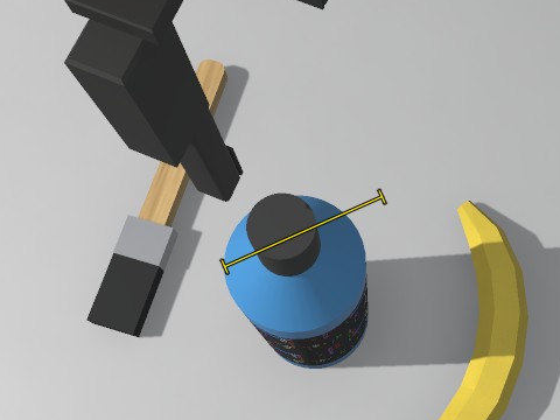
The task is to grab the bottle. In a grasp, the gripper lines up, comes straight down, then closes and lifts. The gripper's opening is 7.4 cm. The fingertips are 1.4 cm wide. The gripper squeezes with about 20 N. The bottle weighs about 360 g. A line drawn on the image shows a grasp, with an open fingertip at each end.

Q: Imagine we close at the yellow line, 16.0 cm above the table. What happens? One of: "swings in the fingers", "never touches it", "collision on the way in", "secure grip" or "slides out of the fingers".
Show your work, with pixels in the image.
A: Open fingertips: (224, 266) and (381, 196)
Way in: clear.
The fingers overlap it by 2.2 cm from their tips.
Width at the pads: 2.8 cm
Once gripped, the pads press on it head-on.
Weight: about 360 g
Center of mass: (304, 288), 0.2 cm horizontally from the middle of where it's gripped
The pads can hold that.
Answer: secure grip
